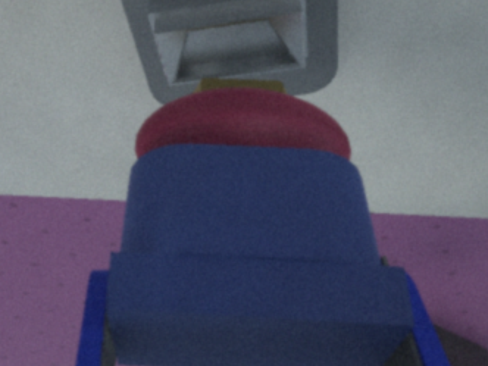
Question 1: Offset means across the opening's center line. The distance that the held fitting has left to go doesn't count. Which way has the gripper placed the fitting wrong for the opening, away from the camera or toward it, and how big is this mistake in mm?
Away from the camera, 2.6 mm.
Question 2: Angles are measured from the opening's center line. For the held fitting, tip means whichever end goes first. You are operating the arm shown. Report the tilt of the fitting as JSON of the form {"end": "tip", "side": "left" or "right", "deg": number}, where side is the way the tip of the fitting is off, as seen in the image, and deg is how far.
{"end": "tip", "side": "right", "deg": 2}
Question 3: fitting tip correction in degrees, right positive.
-2
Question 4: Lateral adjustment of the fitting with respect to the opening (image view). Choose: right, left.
Left
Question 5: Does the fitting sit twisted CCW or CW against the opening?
It sits twisted 12° CW.
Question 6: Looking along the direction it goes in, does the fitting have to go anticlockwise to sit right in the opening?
Yes
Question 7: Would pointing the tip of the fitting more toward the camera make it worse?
Yes
